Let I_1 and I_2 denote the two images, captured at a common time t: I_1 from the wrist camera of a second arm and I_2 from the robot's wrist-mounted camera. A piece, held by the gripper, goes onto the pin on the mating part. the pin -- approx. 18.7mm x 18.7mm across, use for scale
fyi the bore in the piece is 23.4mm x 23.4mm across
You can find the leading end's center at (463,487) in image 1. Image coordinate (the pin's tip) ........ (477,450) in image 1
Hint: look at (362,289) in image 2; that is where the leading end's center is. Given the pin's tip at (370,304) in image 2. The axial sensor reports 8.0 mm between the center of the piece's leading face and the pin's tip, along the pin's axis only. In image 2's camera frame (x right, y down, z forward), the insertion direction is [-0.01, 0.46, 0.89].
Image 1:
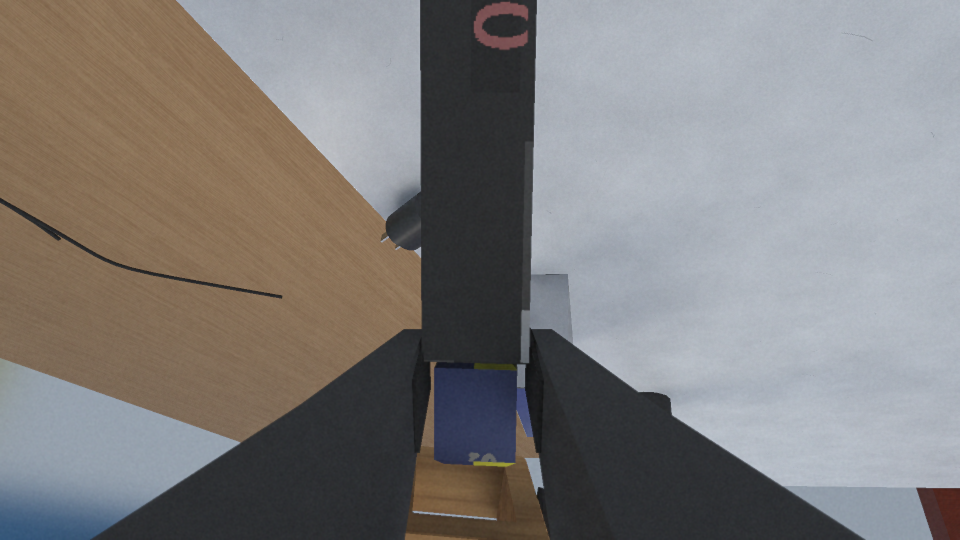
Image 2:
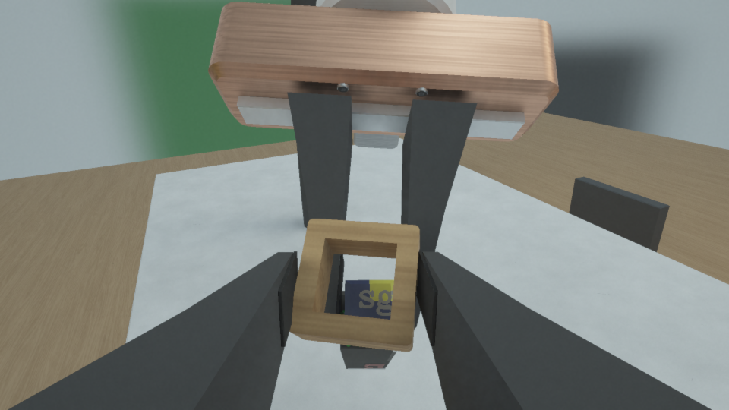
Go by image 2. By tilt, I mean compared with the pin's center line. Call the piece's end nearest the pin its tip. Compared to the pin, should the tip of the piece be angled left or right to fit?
Left.

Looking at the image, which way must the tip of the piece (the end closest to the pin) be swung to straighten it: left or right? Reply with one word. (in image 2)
left

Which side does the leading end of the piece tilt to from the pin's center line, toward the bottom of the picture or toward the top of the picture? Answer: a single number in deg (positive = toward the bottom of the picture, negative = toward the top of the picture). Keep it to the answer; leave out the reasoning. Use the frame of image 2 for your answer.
-0.4

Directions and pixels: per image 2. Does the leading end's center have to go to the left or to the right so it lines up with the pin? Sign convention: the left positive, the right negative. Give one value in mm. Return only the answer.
-3.2

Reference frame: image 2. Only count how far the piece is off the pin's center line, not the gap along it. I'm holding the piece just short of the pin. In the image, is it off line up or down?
up

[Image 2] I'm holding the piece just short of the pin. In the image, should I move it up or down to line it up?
down

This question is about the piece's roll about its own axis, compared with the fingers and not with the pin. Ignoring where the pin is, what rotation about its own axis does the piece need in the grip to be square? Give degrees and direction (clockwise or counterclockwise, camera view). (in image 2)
7.6° counterclockwise

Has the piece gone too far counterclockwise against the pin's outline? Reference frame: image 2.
No

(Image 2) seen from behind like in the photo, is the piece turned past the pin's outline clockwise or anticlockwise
clockwise
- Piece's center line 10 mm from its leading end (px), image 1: (457,524)
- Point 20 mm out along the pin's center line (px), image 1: (476,525)
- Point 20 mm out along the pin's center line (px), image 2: (372,289)
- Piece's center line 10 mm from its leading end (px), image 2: (358,281)
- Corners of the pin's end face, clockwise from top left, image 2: (350,283), (390,283), (392,325), (350,325)
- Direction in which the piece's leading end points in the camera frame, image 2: [0.12, 0.45, 0.88]
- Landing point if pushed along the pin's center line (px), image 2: (361,295)
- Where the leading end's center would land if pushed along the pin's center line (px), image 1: (463,456)

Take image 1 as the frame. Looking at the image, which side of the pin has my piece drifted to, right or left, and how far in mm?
Left, 3.4 mm

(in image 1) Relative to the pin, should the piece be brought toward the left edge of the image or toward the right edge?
It should be brought toward the right edge.
